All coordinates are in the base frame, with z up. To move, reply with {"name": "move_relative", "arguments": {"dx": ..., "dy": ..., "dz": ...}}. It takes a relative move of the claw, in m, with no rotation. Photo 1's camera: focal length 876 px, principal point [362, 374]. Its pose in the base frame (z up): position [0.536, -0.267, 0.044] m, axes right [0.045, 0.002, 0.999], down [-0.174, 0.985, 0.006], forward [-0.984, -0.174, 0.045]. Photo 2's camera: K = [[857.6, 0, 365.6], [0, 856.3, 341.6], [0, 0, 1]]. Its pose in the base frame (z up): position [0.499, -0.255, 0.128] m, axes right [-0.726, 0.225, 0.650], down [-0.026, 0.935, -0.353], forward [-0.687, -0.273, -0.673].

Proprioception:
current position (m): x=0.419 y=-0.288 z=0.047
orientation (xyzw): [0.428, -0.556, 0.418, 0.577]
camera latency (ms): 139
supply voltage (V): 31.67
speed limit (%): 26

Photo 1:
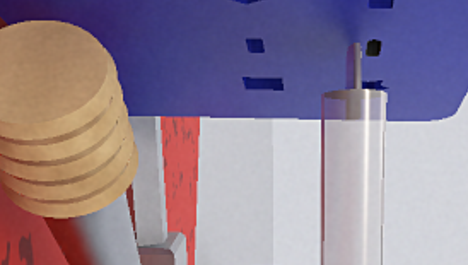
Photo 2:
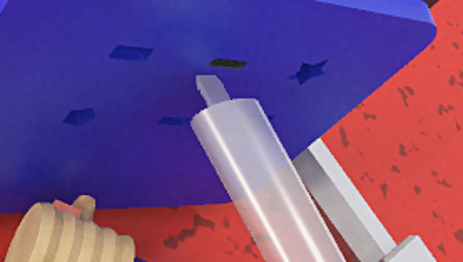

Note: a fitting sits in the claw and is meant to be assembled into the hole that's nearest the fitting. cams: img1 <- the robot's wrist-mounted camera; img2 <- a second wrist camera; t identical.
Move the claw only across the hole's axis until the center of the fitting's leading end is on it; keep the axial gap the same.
{"name": "move_relative", "arguments": {"dx": -0.002, "dy": 0.000, "dz": 0.003}}
